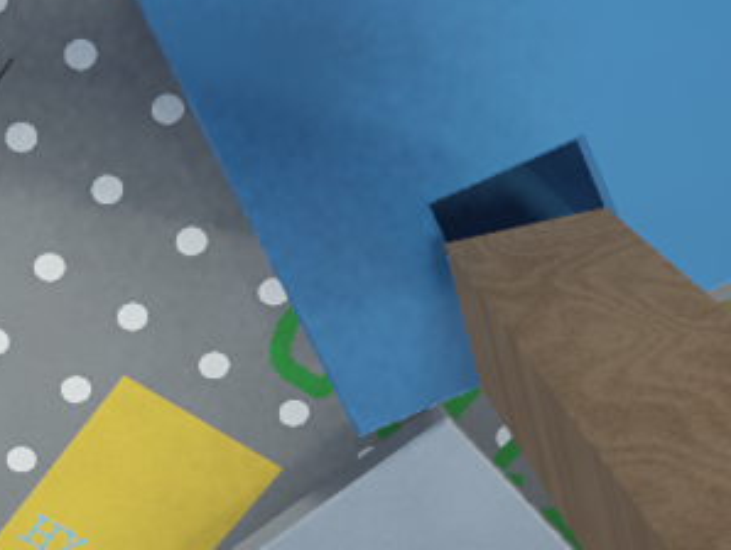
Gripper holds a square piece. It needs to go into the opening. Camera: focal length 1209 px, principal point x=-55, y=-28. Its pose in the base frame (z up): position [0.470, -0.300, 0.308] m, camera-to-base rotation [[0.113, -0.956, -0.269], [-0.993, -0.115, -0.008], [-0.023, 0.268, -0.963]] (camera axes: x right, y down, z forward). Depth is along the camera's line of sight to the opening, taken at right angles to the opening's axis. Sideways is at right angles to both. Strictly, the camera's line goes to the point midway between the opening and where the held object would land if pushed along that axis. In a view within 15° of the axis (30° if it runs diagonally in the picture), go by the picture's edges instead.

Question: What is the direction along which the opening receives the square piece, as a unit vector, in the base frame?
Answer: [0.00, 0.00, -1.00]

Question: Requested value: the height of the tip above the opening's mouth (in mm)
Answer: 9

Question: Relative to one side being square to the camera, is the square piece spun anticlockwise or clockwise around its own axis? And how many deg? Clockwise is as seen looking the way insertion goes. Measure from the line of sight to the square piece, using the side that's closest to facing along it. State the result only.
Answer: 24.3° clockwise

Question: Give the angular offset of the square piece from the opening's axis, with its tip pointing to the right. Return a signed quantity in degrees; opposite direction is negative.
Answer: 0.0

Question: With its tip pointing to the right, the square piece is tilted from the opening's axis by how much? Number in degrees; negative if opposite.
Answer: 0.0

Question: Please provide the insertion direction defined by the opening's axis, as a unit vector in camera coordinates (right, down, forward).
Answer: [0.02, -0.27, 0.96]

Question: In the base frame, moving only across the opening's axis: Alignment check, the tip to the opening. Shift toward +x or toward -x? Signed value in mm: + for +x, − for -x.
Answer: 4

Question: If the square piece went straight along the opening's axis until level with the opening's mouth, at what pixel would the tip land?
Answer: x=512, y=263

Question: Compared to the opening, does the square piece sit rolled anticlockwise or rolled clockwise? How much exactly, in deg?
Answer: 10.7° clockwise

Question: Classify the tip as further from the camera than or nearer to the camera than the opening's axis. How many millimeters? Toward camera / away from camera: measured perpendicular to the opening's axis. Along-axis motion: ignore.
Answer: 1 mm further

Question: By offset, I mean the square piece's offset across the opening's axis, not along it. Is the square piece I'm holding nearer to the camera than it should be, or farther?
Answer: It's farther than it should be.

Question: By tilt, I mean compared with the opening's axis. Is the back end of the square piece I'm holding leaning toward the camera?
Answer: Yes.

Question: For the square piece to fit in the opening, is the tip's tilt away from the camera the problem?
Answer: Yes

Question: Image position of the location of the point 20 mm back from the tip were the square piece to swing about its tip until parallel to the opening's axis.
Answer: x=628, y=399

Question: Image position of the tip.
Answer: x=542, y=298

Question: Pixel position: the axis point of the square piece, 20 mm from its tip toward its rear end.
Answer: x=611, y=380

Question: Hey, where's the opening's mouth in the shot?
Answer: x=532, y=238

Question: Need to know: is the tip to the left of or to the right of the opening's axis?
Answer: Left

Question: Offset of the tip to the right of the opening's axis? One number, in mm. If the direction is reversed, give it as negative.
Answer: -4

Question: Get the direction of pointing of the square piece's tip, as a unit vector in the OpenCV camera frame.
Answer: [0.12, -0.16, 0.98]
